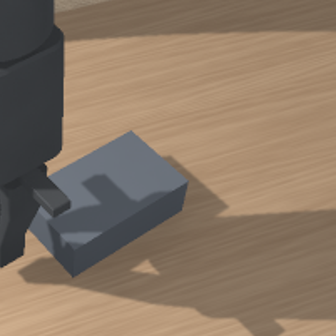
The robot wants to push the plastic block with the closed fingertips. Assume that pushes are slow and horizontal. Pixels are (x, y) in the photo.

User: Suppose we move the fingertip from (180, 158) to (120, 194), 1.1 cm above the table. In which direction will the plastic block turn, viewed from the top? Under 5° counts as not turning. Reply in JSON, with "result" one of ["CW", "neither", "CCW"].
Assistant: {"result": "neither"}
